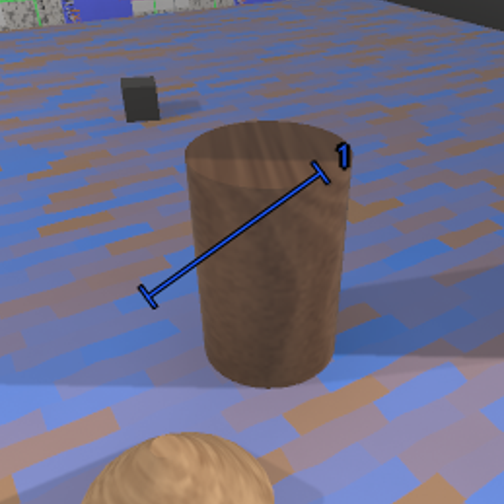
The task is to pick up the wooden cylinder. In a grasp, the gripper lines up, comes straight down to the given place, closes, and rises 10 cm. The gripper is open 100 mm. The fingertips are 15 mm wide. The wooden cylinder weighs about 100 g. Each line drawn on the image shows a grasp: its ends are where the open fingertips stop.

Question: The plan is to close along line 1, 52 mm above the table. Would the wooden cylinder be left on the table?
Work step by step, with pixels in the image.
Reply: Open fingertips: (147, 296) and (320, 172)
Way in: clear.
The fingers overlap it by 28 mm from their tips.
Width at the pads: 51 mm
Once gripped, the pads press on it head-on.
Weight: about 100 g
Center of mass: (269, 258), 8 mm horizontally from the middle of where it's gripped
The pads can hold that.
Answer: No
